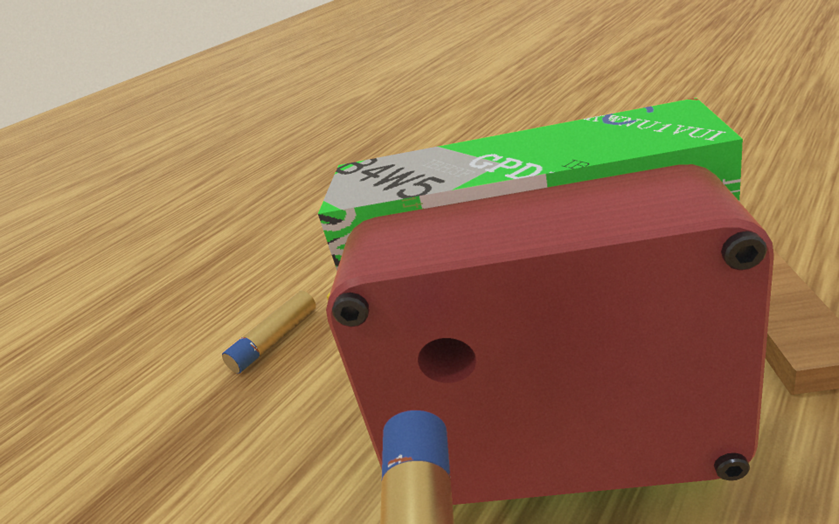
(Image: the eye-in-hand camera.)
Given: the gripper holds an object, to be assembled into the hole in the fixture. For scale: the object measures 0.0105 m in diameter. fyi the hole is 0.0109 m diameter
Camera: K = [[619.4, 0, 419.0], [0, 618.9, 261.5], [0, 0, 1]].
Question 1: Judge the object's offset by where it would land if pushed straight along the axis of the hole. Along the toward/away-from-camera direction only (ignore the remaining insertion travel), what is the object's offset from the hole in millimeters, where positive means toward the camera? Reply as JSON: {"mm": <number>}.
{"mm": -1.3}
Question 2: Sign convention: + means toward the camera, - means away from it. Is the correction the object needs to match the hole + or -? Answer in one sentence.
The correction is +.
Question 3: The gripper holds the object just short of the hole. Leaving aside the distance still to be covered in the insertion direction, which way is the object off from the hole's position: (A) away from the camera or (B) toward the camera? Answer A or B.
A
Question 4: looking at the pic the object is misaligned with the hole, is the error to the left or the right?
to the left
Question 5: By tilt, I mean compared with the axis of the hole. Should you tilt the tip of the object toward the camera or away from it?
away
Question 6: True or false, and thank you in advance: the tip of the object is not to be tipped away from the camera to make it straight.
False
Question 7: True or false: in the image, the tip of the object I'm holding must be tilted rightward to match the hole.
True
